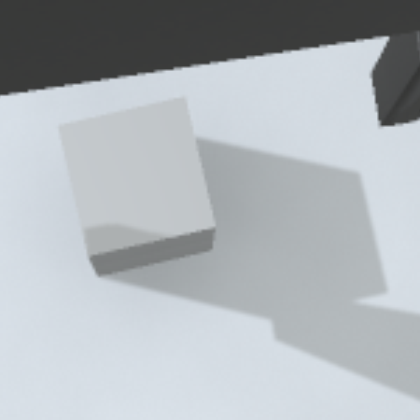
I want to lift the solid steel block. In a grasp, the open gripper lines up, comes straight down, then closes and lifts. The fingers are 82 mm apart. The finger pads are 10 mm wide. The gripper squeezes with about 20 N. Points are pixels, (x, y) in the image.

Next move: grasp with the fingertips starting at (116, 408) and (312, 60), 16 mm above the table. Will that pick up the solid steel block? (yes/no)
no
